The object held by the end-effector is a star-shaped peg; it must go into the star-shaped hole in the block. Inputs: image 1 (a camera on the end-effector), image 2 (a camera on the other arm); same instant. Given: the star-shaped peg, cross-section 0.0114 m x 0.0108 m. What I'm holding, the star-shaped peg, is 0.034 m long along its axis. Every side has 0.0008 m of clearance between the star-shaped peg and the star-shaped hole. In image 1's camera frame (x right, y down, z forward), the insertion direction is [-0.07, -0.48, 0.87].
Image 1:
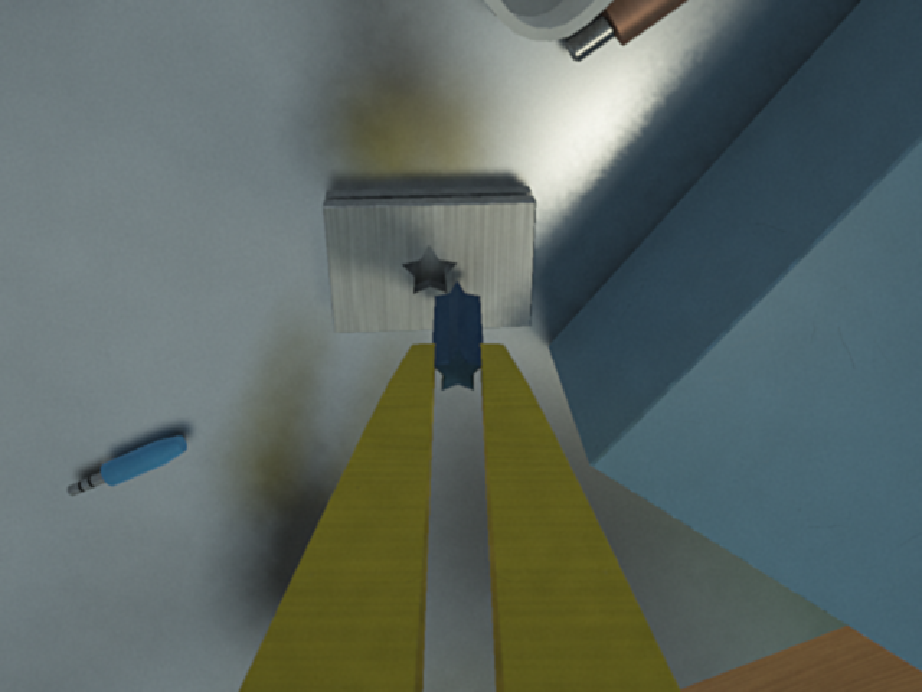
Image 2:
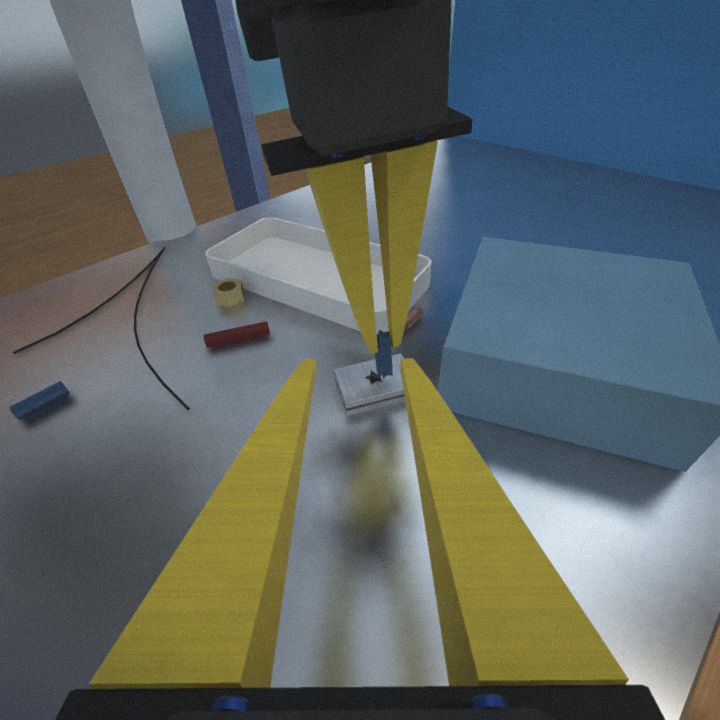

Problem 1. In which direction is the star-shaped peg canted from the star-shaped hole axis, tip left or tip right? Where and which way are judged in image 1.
Right
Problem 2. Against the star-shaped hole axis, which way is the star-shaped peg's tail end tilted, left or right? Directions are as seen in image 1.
Left
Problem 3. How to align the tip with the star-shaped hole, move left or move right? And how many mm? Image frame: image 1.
6.0 mm left
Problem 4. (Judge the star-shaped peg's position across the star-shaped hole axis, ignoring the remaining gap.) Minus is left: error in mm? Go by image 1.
6.0 mm
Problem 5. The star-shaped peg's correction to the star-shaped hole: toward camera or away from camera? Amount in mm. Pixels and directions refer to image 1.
Toward camera, 5.7 mm.
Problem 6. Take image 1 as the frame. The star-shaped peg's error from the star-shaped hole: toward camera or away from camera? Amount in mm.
Away from camera, 5.7 mm.
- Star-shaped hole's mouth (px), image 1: (429,272)
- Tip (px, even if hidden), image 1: (457,301)
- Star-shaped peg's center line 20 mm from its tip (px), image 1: (457,340)
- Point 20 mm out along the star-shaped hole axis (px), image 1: (432,306)
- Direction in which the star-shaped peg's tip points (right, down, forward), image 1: [-0.01, -0.49, 0.87]
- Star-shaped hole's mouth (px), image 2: (374,377)
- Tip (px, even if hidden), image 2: (385,372)
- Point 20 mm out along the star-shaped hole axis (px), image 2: (373,356)
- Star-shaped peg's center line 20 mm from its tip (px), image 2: (383,351)
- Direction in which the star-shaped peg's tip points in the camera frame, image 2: [0.11, 0.71, 0.70]
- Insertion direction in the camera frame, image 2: [0.04, 0.73, 0.68]
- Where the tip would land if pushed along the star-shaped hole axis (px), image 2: (385,380)
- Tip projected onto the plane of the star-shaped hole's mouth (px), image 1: (455,289)
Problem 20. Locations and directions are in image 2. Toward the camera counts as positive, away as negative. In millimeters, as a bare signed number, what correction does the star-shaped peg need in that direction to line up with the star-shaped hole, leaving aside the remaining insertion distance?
-2.8
